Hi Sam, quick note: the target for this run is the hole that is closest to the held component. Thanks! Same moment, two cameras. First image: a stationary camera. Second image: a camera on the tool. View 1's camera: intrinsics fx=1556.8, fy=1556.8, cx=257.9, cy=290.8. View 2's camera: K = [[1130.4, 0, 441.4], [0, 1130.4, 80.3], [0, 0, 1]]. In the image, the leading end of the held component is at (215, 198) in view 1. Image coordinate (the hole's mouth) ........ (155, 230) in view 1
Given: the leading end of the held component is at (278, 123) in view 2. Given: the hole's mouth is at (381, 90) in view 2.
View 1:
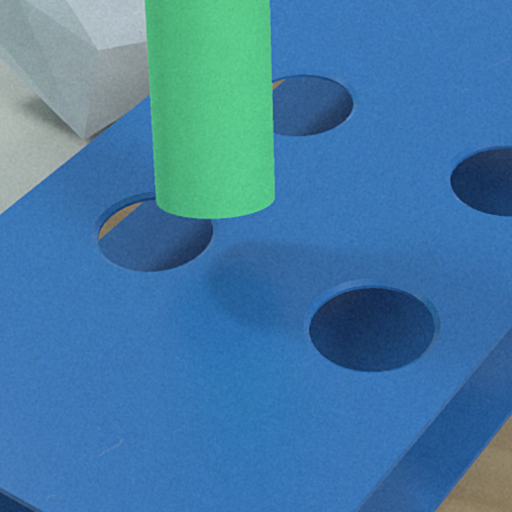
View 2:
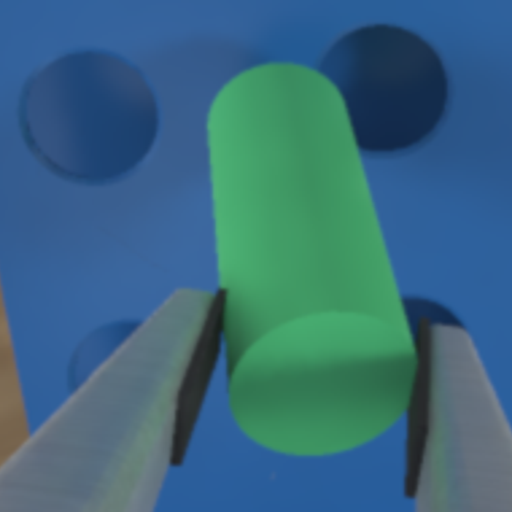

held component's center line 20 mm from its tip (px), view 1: (211, 103)
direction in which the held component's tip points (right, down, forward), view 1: [0.03, 0.92, 0.39]
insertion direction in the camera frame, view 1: [0.06, 0.74, 0.67]
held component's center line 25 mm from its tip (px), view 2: (292, 205)
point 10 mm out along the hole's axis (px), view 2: (379, 103)
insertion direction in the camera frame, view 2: [-0.02, -0.23, 0.97]
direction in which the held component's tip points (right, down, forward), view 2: [-0.22, -0.48, 0.85]
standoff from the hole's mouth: 16 mm
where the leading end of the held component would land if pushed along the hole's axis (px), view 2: (288, 100)
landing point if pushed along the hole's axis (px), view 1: (221, 258)

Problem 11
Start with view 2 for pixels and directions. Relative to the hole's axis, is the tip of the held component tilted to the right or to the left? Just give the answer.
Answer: left

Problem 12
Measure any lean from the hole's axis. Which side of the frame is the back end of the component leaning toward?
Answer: Right

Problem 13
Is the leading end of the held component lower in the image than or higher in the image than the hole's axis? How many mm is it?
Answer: 2 mm lower

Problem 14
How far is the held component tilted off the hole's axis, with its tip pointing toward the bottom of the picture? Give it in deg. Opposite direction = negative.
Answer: -16

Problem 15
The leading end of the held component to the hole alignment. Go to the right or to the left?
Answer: right

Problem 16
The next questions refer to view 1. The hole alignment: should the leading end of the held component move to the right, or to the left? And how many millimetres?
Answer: 13 mm left

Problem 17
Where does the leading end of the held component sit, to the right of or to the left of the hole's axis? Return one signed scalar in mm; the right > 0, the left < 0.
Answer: 13

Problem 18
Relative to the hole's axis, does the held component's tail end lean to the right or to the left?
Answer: right
